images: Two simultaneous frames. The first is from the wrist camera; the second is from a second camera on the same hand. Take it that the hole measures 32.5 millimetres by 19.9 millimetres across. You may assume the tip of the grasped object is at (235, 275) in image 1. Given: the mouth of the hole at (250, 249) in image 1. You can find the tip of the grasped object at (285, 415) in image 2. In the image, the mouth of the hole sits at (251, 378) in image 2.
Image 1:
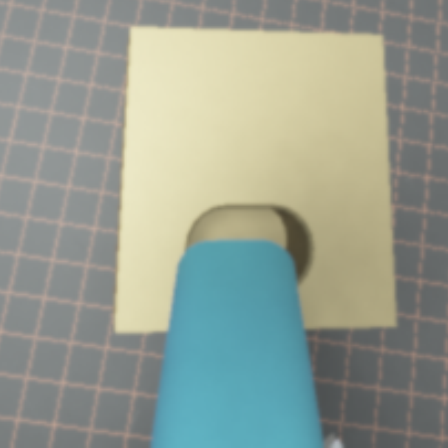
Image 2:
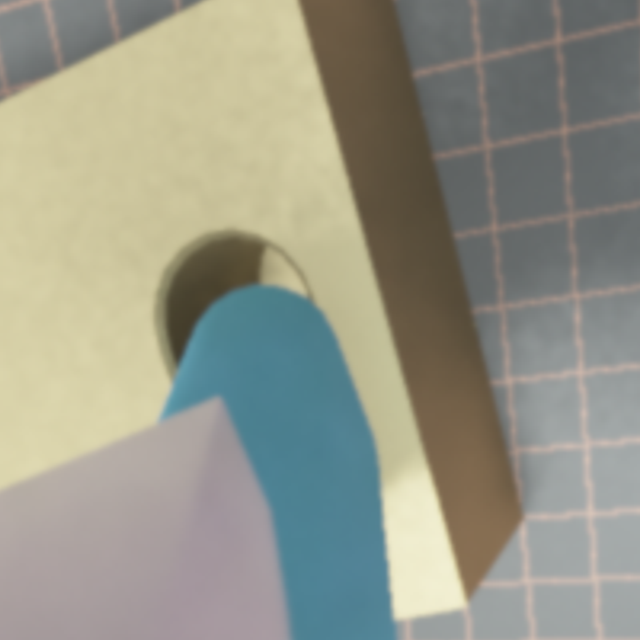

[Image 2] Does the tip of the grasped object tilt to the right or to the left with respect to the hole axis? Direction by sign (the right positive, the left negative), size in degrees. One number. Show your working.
Tip at (285, 415)
30 mm back along its center line: (275, 502)
If it were straight, that would be at (174, 491)
The difference has a component of 94.4 px to the right
At about 9.34 px/mm, that's 94.4 / 9.34 = 10.1 mm
Its tail end leans asin(10.1 / 30) = 20° that way, so its tip points to the left
Answer: -20
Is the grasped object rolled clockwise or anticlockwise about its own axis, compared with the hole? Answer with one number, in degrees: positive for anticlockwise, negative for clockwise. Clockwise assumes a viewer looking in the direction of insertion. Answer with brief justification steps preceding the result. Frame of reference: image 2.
Across its tip, its midline runs from (216, 443) to (355, 386)
Matched to the hole, that would run from (215, 440) to (356, 389)
So it's rolled about 3° anticlockwise
Answer: 3
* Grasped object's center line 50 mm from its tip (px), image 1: (236, 392)
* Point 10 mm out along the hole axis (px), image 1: (256, 252)
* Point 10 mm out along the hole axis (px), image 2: (217, 398)
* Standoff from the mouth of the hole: 5.6 mm
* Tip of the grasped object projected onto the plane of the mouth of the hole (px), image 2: (302, 403)
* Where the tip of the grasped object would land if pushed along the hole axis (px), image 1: (232, 272)
